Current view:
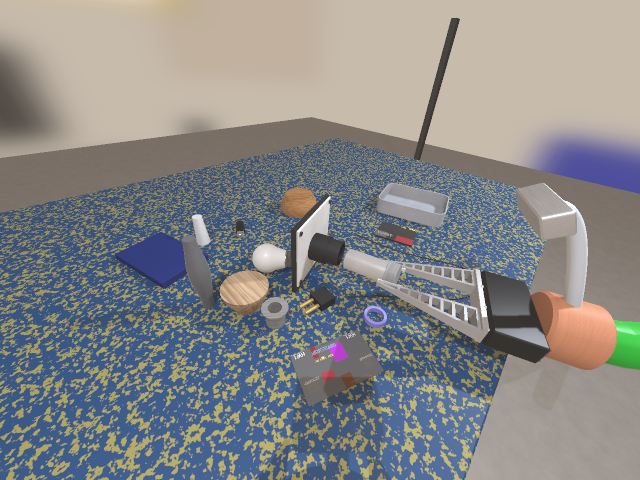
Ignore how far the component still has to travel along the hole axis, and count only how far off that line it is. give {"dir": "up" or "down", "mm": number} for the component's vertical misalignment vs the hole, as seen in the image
{"dir": "down", "mm": 3.0}
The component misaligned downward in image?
Yes
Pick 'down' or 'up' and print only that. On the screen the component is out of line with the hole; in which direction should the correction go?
up
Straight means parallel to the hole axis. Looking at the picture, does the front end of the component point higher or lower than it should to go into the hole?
higher
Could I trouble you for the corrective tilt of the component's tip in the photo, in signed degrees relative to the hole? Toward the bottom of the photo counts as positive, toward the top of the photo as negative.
+4°
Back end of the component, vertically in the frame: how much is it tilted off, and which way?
4°, down
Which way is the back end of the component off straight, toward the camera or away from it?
Toward the camera, by 10°.
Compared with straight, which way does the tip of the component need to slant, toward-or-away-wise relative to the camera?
Toward the camera
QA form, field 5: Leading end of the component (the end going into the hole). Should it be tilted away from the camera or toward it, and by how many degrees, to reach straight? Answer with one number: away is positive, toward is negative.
-10°
